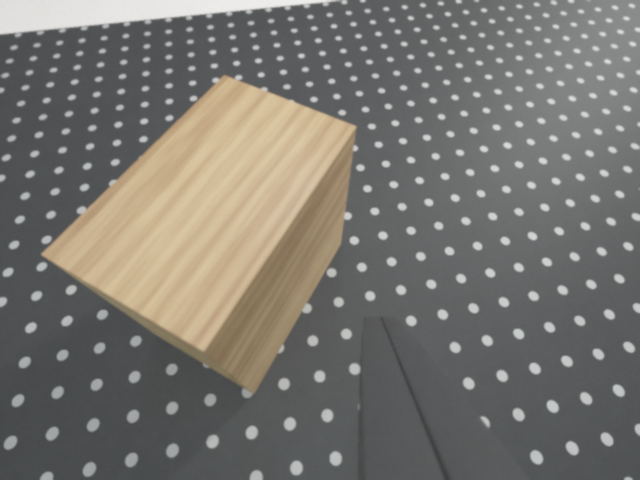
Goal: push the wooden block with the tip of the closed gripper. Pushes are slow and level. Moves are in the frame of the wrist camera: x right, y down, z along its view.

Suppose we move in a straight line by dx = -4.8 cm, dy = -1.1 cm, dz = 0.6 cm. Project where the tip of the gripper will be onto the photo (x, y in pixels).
(224, 282)

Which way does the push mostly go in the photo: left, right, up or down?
left

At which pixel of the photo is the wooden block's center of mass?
(240, 247)

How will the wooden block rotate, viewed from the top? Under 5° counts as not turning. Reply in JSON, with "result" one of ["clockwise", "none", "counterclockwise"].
{"result": "clockwise"}
